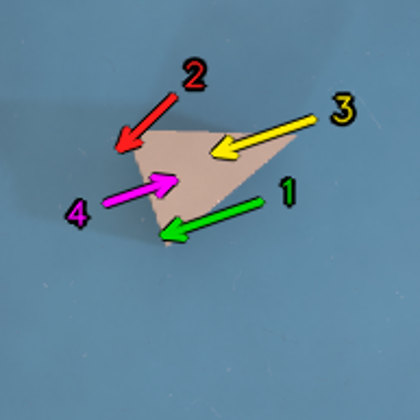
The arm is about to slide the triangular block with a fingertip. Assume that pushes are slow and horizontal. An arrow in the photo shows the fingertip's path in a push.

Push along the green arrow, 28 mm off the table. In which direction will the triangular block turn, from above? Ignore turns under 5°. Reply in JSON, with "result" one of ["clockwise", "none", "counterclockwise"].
{"result": "clockwise"}
